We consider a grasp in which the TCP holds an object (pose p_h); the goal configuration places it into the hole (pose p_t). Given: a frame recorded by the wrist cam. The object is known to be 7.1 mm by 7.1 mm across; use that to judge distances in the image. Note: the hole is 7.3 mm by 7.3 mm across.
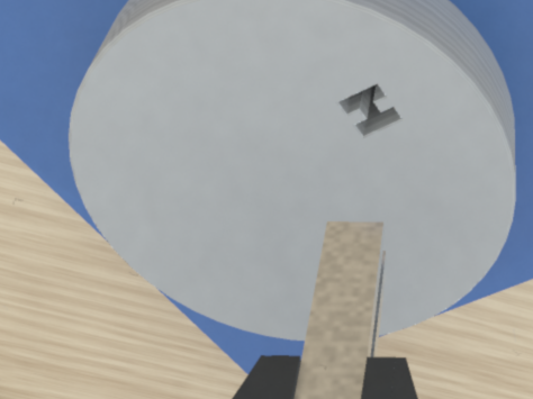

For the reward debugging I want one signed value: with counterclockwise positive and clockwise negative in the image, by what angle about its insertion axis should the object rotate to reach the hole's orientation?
28.9°

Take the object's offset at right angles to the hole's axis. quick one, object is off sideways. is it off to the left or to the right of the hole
to the right

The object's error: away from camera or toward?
Toward the camera.

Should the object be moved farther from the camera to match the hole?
Yes

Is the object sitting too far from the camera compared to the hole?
No
